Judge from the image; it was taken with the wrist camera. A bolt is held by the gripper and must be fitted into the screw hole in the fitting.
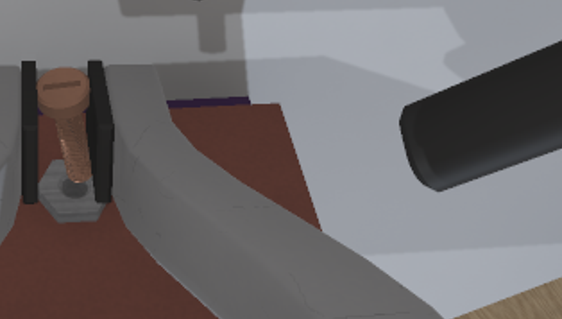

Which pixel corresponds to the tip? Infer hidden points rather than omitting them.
(80, 172)
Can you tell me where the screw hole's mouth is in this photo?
(74, 185)
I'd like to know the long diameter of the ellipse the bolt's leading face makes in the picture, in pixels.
27
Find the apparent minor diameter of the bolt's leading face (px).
21
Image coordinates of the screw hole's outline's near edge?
(74, 195)
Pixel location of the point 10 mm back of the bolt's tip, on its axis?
(71, 129)
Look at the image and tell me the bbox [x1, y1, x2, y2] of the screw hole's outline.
[61, 174, 88, 195]
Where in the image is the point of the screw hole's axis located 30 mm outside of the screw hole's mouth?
(82, 50)
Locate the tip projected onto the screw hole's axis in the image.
(76, 151)
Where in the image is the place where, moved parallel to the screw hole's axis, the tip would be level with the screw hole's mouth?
(78, 206)
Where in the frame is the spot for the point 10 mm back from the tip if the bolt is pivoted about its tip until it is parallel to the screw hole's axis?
(82, 129)
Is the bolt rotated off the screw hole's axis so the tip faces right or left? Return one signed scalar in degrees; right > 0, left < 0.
10
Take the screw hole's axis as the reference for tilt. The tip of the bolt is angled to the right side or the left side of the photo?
It is angled to the right side.
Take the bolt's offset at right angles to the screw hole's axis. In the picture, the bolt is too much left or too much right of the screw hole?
Too much right
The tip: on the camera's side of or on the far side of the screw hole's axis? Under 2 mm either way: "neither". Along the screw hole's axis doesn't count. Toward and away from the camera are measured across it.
Camera's side
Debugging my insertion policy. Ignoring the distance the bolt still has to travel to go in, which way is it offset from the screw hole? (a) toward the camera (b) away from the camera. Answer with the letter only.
a
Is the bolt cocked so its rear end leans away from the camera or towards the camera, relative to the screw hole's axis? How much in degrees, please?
1° towards
